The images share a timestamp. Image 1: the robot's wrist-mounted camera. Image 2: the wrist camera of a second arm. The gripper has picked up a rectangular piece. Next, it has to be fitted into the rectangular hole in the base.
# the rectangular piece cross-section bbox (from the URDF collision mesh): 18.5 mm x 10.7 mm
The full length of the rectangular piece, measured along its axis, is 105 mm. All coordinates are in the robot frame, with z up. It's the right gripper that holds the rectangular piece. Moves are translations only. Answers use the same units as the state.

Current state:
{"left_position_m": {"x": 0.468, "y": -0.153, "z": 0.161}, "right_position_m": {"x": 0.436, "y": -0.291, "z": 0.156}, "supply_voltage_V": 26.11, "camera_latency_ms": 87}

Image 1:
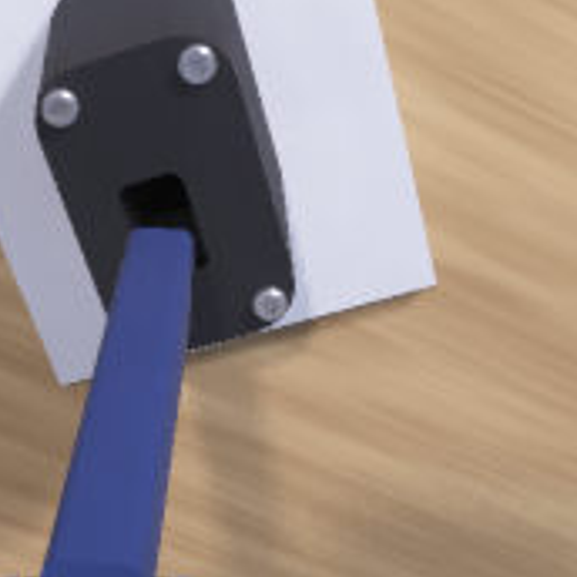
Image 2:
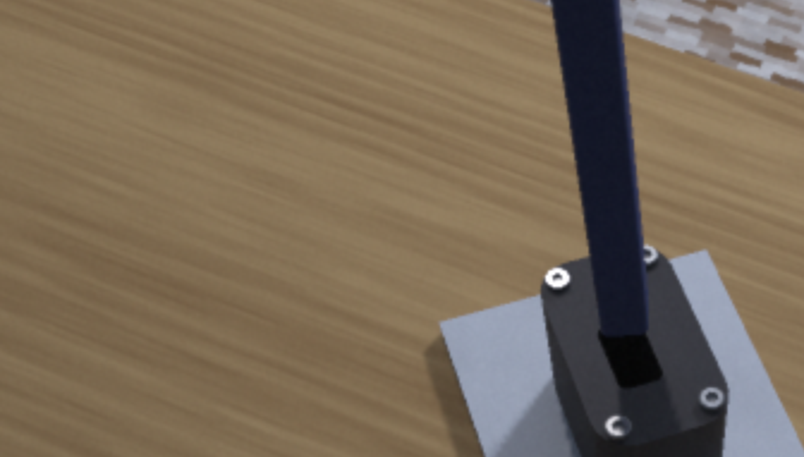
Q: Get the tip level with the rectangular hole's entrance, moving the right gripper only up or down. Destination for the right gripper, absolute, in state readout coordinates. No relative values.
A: {"x": 0.436, "y": -0.291, "z": 0.137}
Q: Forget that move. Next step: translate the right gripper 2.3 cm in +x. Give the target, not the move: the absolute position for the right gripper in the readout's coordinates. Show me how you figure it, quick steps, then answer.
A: Now at {"x": 0.436, "y": -0.291, "z": 0.156}
Move by {"x": 0.023, "y": 0.000, "z": 0.000}
x: 0.436 + 0.023 = 0.459
y: -0.291 + 0.000 = -0.291
z: 0.156 + 0.000 = 0.156
Answer: {"x": 0.459, "y": -0.291, "z": 0.156}
